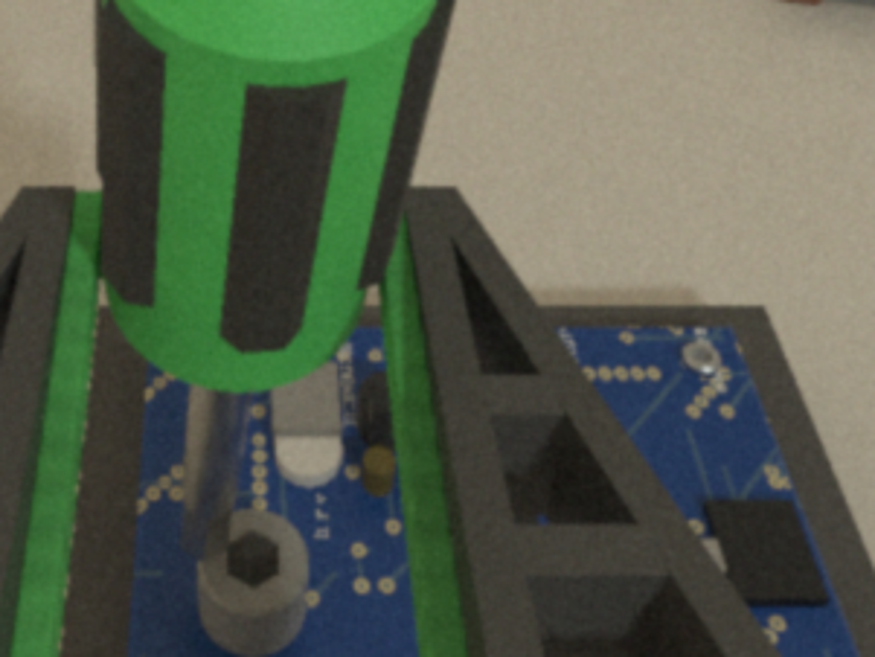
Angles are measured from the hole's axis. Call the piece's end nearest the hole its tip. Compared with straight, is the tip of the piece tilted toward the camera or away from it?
The tip is tilted 10° away from the camera.

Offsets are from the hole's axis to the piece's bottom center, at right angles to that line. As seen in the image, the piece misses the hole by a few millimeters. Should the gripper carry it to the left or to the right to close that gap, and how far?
To the right, 4.7 mm

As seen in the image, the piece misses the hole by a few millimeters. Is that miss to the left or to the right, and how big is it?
To the left, 4.7 mm

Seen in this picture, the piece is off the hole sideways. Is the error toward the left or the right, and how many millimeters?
Toward the left, 4.7 mm

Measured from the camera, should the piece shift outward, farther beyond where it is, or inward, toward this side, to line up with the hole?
Inward

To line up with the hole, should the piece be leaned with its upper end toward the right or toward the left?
Its upper end should be leaned toward the left.

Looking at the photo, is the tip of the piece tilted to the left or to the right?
To the left.
